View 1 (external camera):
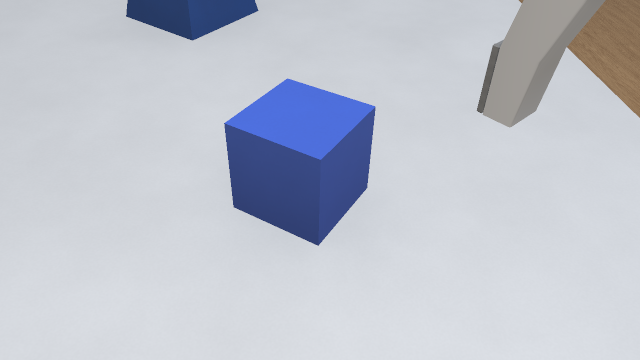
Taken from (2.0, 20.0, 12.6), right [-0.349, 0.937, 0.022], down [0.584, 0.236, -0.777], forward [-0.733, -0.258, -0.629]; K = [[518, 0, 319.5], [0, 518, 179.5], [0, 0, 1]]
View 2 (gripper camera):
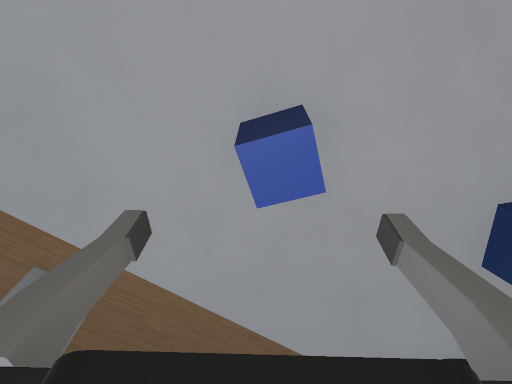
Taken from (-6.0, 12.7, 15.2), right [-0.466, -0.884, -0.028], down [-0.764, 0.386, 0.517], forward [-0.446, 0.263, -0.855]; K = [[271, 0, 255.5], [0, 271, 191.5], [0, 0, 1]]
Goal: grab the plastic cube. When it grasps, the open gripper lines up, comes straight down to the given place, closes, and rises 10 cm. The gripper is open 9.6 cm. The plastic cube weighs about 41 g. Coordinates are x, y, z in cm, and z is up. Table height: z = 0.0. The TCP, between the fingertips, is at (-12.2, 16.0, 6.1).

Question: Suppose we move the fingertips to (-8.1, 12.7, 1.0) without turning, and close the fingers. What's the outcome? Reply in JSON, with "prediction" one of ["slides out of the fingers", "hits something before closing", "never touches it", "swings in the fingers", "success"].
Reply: {"prediction": "never touches it"}

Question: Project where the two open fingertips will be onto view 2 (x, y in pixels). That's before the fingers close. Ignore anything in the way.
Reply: (187, 74) and (387, 74)

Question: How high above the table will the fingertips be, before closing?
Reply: 1.0 cm

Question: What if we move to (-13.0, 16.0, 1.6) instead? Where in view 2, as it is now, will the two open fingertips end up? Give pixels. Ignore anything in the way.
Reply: (187, 185) and (354, 187)

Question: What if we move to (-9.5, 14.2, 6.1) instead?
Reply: (141, 151) and (409, 153)

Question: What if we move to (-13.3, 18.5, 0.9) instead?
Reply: (159, 198) and (311, 200)

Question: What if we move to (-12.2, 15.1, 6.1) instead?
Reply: (165, 214) and (399, 217)

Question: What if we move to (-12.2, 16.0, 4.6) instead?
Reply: (161, 202) and (366, 204)

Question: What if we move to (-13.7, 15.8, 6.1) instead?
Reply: (173, 245) and (390, 248)

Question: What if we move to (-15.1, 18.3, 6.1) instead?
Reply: (151, 281) and (347, 285)

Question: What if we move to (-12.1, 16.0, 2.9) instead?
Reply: (171, 182) and (355, 184)
